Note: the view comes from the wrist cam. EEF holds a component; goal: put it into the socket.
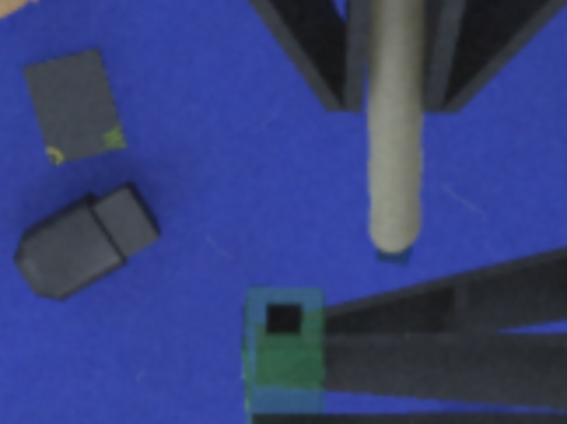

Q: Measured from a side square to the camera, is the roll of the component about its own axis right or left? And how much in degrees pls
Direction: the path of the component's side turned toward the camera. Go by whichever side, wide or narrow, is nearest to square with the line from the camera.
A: Hard to tell from this view: probably between 25° left and 6° right. A closer look or another angle would help.
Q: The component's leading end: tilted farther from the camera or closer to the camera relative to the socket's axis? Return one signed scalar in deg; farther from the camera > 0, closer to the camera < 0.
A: 0
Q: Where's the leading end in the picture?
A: x=395, y=251
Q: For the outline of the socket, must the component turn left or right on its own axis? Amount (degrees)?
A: Unclear from this view: somewhere between 14° left and 17° right. A closer look or another angle would help.
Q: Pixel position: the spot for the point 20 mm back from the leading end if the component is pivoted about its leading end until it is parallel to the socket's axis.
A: x=405, y=134
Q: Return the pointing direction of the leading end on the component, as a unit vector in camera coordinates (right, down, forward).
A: [0.04, 0.63, 0.78]
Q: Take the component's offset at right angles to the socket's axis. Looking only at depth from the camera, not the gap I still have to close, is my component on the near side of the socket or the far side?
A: It's on the far side.
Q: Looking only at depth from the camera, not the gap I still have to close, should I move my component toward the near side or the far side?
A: Toward the near side.
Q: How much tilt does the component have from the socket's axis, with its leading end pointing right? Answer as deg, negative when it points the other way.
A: 3
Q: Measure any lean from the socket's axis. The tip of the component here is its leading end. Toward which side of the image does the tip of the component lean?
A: Right
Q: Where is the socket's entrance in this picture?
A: x=283, y=318
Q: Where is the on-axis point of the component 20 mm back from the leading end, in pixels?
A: x=395, y=133
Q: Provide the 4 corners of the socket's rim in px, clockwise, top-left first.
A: x=266, y=303, x=302, y=303, x=301, y=334, x=265, y=333
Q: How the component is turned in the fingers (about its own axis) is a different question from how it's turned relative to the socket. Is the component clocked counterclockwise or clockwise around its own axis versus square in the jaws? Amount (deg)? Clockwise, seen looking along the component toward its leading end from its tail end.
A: Can't tell exactly from this view: probably between 24° clockwise and 7° counterclockwise. A closer look or another angle would help.
